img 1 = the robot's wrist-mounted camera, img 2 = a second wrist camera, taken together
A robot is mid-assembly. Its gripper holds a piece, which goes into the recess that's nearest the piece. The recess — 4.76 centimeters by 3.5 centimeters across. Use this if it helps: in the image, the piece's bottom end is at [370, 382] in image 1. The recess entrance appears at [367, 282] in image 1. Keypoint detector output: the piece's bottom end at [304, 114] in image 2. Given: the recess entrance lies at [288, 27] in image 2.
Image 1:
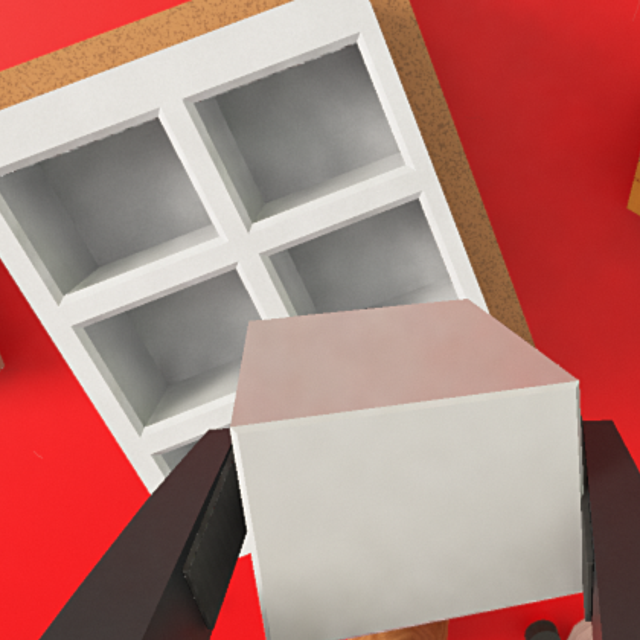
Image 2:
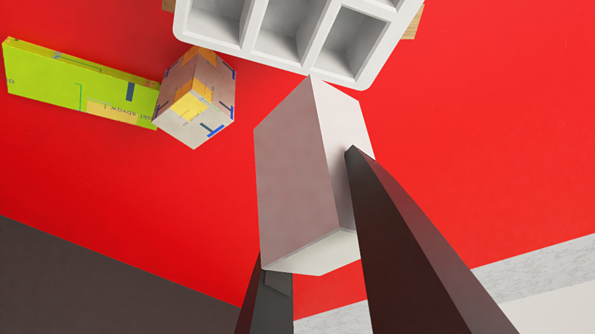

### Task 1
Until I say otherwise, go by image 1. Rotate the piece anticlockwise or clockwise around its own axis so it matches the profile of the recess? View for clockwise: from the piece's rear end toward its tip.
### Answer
anticlockwise
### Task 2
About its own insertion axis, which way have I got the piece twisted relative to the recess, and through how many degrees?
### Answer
Clockwise, through 17 degrees.
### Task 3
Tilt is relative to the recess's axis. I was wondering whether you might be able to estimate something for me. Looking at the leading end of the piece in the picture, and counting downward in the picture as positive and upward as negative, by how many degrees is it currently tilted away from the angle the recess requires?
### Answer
+6°
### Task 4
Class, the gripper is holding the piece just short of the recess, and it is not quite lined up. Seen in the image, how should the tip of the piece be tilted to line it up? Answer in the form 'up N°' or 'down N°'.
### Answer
up 6°
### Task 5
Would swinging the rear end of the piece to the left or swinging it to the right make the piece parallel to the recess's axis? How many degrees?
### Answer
left, 5°
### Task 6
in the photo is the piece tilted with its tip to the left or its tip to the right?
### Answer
left
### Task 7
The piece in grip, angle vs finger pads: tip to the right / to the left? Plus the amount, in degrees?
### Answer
left, 16°
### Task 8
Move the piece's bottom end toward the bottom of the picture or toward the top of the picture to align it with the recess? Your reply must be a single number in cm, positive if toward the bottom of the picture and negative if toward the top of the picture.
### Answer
0.1
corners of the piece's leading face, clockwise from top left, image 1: [253, 323], [464, 301], [474, 435], [275, 464]
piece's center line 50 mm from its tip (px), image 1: [403, 462]
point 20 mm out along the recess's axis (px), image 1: [368, 299]
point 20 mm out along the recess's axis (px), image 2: [291, 43]
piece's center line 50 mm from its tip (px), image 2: [319, 205]
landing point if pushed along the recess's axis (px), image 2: [289, 28]
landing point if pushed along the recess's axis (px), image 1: [366, 280]
